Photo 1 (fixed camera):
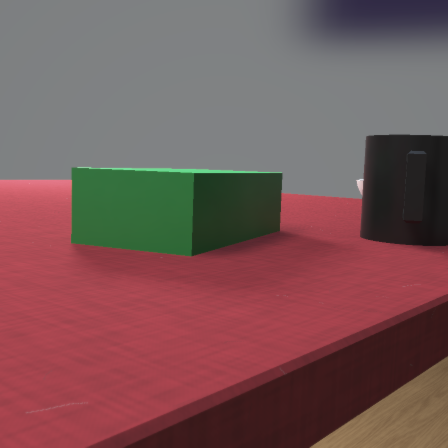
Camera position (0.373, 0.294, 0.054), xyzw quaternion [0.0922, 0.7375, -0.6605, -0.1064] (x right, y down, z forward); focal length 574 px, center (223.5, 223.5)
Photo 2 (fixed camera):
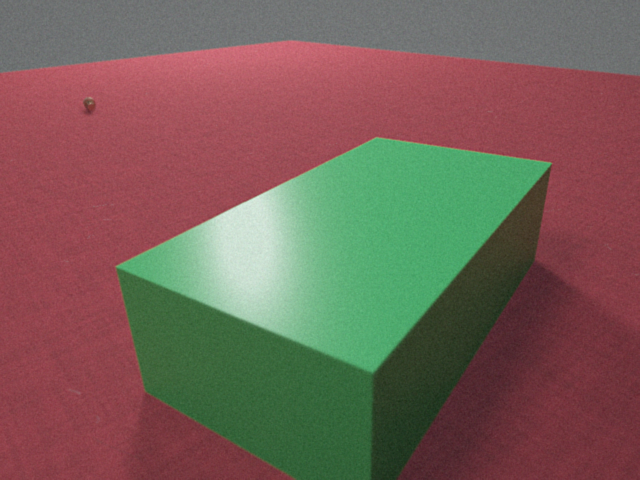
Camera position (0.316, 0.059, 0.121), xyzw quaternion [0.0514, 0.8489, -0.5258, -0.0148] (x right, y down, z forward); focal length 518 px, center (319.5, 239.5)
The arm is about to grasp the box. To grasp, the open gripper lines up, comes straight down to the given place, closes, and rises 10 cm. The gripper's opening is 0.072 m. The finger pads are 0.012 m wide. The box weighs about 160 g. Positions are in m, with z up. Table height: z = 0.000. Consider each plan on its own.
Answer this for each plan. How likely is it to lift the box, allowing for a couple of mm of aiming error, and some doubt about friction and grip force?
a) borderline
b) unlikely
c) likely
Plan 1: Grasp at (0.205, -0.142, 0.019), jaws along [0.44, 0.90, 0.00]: b
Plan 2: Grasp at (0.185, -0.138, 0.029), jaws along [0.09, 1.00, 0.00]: b
